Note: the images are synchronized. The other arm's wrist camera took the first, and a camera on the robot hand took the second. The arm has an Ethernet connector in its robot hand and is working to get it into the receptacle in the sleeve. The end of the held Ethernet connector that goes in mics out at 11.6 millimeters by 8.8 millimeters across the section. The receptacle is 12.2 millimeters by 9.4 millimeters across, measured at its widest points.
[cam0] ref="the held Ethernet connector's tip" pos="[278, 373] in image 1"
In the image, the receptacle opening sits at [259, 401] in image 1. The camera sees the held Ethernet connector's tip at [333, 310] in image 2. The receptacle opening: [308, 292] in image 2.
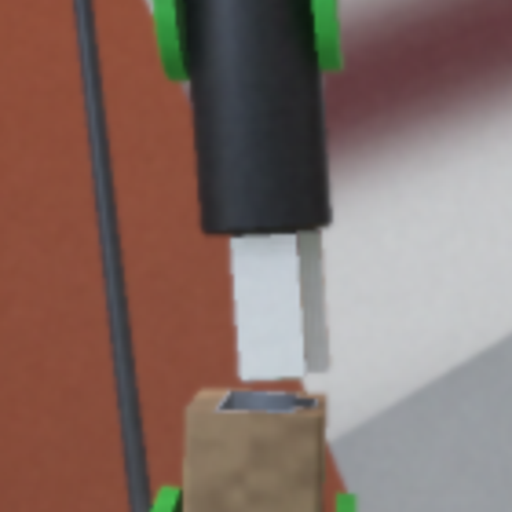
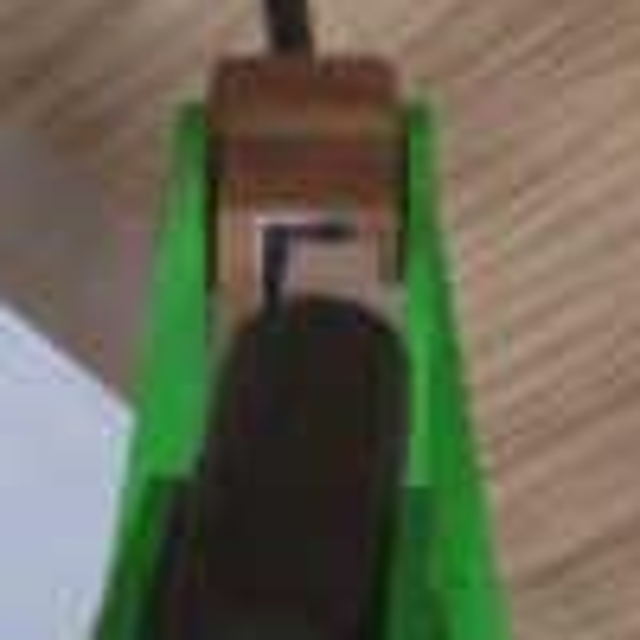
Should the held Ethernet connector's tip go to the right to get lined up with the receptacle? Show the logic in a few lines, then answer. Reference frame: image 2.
Tip at [333, 310], receptacle at [308, 292]
Gap along the axis ≈ 3.1 mm
Pushed straight in, it lands at [332, 293]
Its miss has a component of 23.8 px to the right
Scale that way ≈ 12.71 px/mm
Offset = 23.8 / 12.71 = 1.9 mm
=> No
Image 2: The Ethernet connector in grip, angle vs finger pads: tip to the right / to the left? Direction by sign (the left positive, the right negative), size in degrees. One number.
0
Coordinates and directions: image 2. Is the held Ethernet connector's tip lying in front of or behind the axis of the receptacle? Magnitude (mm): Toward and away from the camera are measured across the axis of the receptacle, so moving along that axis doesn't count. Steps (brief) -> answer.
Image 2: tip at [333, 310], receptacle at [308, 292]
Image 1: tip at [278, 373], receptacle at [259, 401]
Let g be the gap along the axis, d the offset away from image 2's camera, and s the offset to the right in image 2
s ≈ 1.9 mm
In image 2 it looks 1.4 mm out along the axis: 0.43 g + 0.9 d - 0.01 s = 1.4
In image 1 it looks 3.0 mm out along the axis: 0.99 g - 0.16 d = 3.0
Solving: g = 3.0 mm, d = 0.1 mm
=> Behind, 0.1 mm
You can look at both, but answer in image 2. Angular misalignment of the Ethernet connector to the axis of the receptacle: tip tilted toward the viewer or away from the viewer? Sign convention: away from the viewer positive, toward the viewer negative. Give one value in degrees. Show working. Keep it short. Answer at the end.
If it were straight, the Ethernet connector would be seen about 26° from end-on
It's seen about 25° from end-on
Its back end leans 26 - 25 = 1° toward the viewer, so its tip points away from the viewer
=> 1
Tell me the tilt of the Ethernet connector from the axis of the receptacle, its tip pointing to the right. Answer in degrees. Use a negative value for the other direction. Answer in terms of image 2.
6
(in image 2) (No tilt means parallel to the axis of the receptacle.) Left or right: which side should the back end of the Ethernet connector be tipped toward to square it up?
Right
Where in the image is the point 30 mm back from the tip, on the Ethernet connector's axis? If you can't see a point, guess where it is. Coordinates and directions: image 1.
[258, 90]
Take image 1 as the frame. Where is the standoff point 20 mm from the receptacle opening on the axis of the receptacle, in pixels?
[265, 213]
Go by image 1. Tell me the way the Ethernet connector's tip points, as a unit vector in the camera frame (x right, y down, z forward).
[0.07, 1.00, 0.04]
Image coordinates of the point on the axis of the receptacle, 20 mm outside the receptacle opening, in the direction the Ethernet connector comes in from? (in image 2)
[313, 413]
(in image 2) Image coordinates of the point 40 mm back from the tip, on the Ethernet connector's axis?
[284, 580]
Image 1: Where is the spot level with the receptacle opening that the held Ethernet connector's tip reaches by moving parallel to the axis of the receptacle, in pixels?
[277, 402]
